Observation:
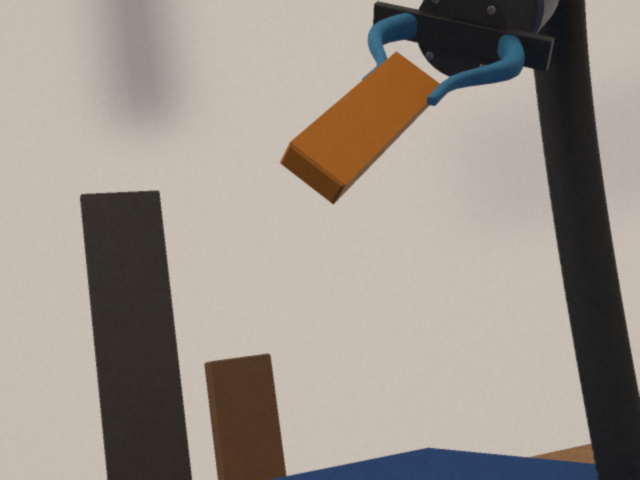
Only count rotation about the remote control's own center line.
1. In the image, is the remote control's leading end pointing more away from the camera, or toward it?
Toward

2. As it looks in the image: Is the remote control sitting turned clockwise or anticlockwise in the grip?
Clockwise

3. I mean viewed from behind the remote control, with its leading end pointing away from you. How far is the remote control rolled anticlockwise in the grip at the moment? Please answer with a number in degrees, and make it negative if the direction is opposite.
25
